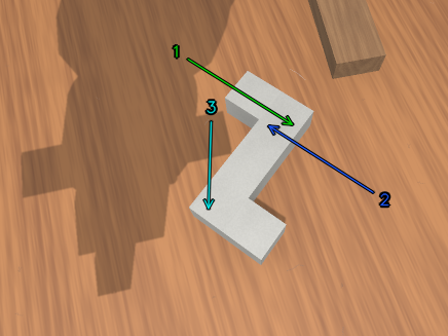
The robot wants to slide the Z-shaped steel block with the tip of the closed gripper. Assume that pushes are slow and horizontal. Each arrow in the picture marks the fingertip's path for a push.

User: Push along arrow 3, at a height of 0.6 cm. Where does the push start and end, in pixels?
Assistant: From (211, 121) to (208, 208)

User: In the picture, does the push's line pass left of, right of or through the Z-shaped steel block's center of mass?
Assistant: Left of it

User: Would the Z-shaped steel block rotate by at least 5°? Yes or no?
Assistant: Yes
